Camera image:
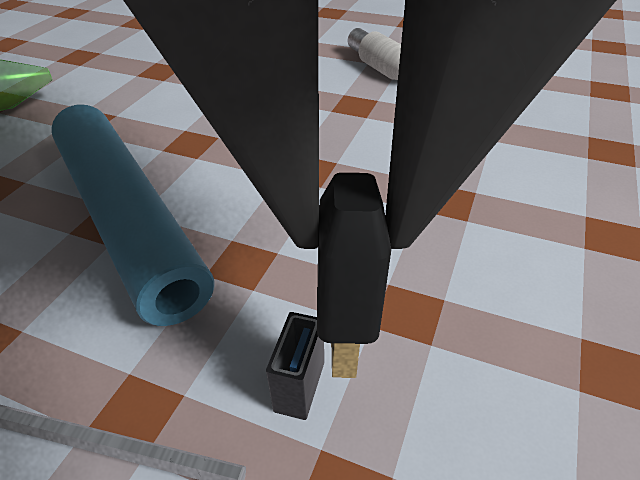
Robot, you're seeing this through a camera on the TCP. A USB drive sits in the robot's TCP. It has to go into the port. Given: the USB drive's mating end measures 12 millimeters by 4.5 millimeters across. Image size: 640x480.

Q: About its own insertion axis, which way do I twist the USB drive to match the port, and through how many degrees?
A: Clockwise, through 16 degrees.
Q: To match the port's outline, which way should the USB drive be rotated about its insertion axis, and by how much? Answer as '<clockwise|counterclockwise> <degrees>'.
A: clockwise 16
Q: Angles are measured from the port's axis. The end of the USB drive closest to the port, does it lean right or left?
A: It leans left.
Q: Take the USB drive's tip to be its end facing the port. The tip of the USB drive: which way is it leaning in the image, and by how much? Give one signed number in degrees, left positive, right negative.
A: 3°
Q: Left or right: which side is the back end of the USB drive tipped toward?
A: Right
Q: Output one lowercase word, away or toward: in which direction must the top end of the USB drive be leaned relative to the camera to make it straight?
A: toward
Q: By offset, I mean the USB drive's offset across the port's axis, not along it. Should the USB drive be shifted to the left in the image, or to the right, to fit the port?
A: It should be shifted to the left.
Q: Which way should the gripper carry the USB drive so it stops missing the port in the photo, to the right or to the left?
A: It should carry it to the left.
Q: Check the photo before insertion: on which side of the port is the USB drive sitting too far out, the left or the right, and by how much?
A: The right, 9.2 mm
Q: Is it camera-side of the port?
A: Yes.
